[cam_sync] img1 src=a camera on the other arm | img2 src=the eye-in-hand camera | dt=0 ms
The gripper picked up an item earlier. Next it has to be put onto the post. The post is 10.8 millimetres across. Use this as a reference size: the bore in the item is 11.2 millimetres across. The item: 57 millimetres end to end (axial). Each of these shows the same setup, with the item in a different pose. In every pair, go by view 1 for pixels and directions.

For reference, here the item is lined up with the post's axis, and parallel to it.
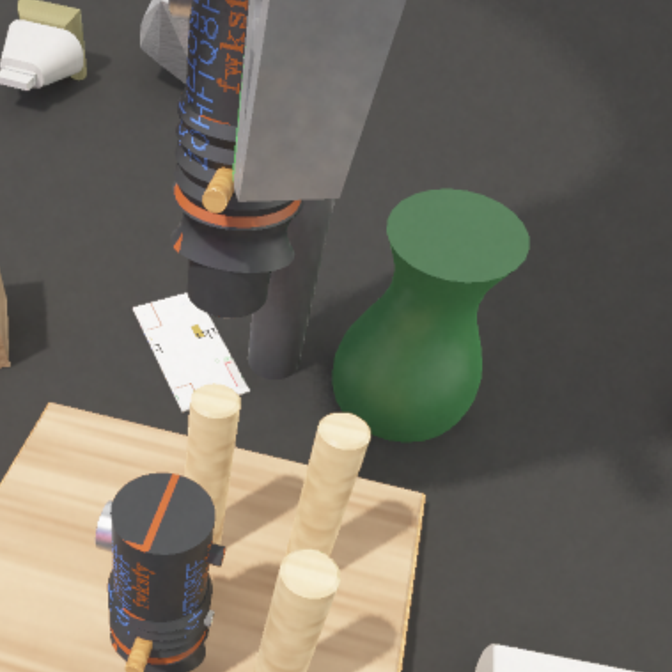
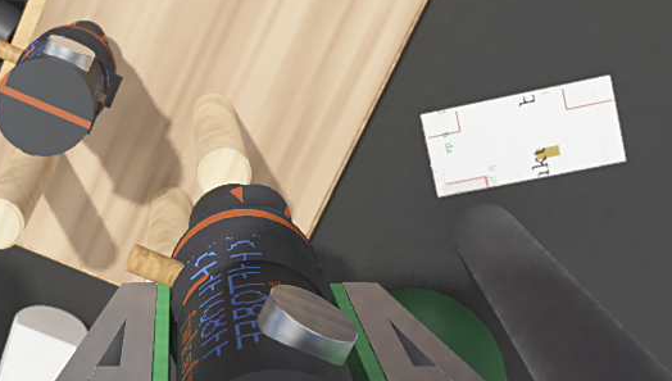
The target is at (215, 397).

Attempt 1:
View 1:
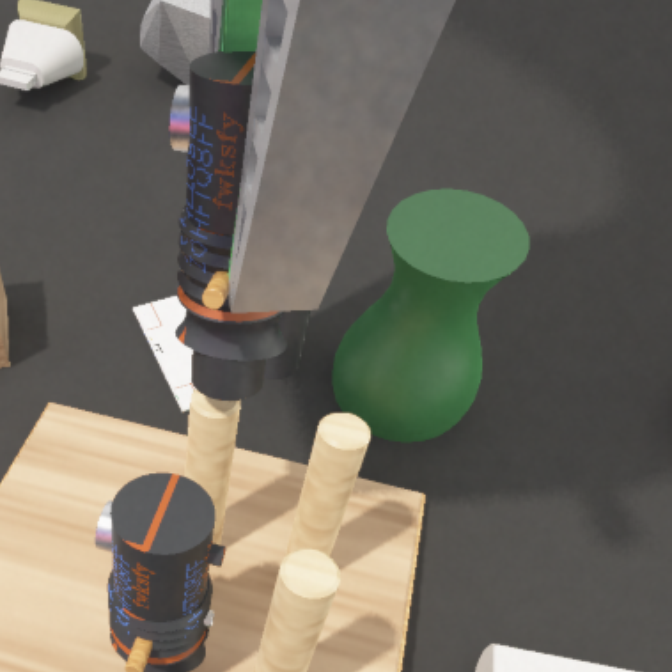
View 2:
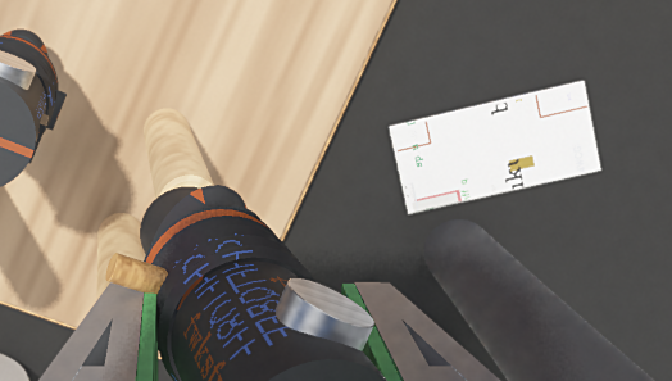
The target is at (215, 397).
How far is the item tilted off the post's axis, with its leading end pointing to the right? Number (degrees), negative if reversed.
2

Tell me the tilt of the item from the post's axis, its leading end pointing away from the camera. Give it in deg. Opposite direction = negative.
-7
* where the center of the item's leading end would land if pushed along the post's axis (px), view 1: (224, 402)

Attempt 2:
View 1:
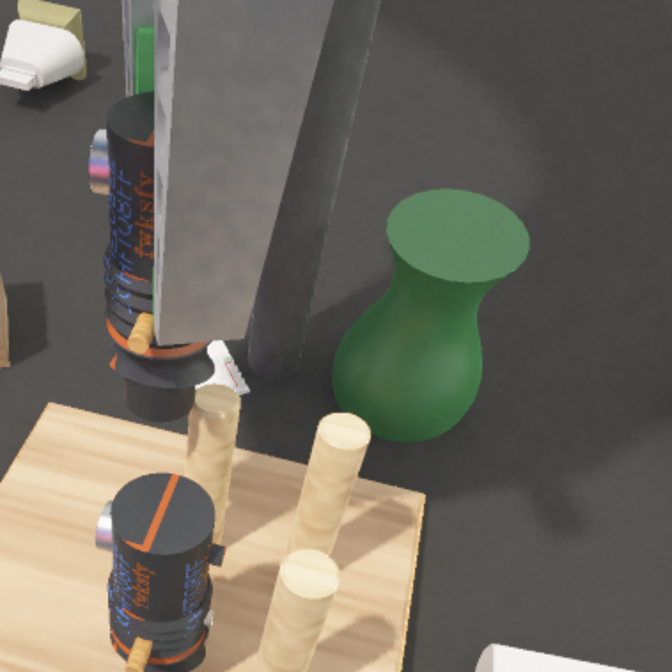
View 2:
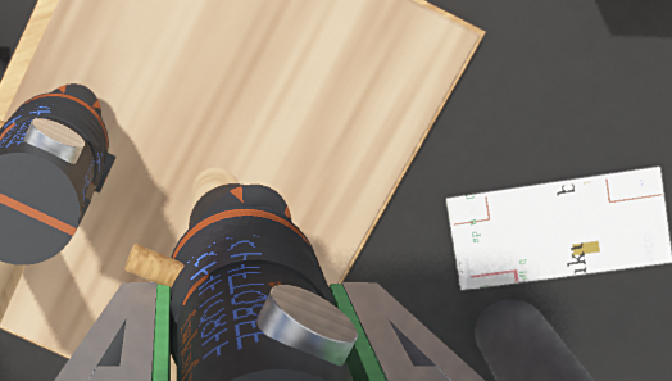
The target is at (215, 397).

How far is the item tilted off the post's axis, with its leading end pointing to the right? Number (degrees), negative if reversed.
0

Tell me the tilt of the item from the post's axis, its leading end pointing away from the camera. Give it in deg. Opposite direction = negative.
0
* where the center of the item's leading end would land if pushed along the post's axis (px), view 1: (159, 401)

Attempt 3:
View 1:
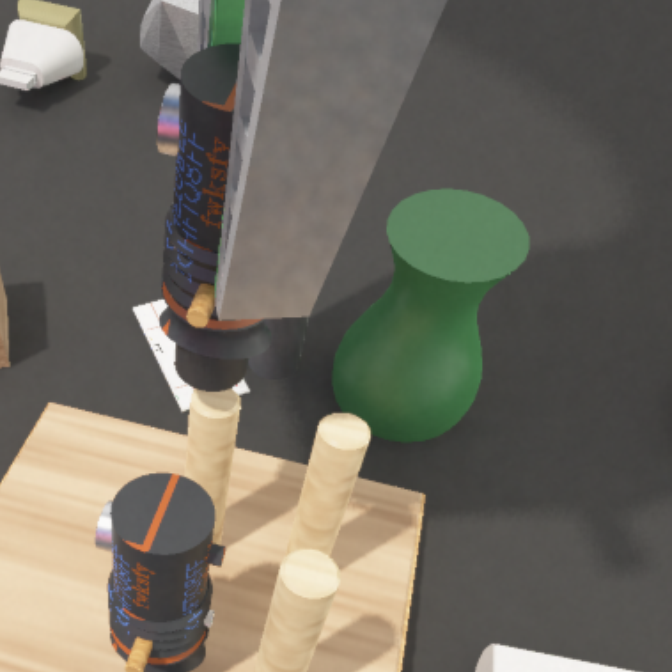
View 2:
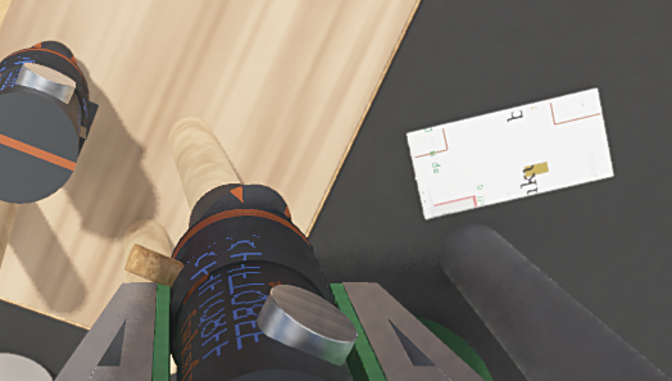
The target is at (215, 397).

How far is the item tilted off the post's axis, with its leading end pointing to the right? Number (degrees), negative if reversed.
-1

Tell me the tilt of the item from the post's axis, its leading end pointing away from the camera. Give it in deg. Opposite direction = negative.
6
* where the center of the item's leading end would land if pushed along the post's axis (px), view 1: (207, 397)

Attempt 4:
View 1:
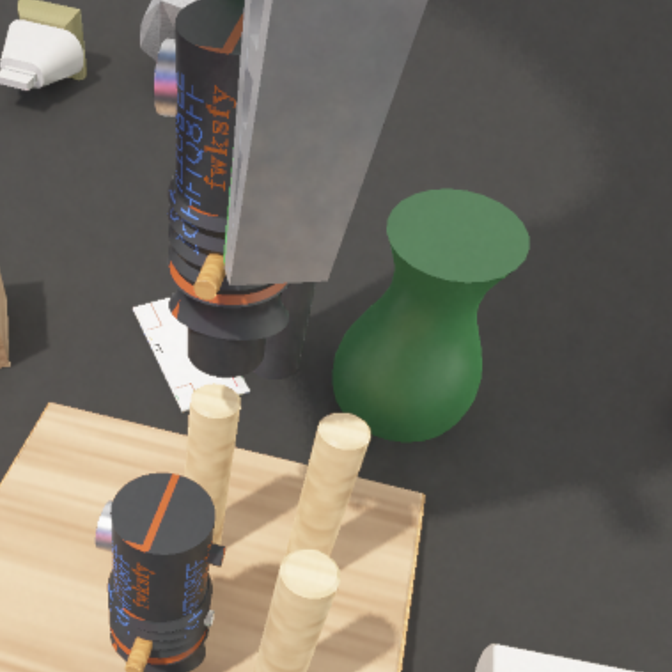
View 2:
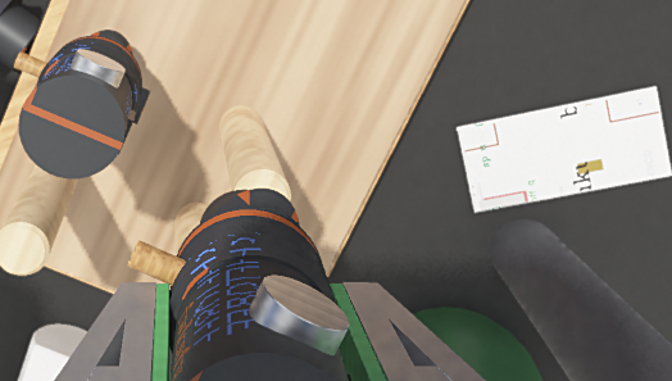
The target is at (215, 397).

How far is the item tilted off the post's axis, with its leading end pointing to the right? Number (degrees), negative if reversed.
2

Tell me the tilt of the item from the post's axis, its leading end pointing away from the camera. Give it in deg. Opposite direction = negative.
3
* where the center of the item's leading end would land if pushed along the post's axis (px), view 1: (218, 413)
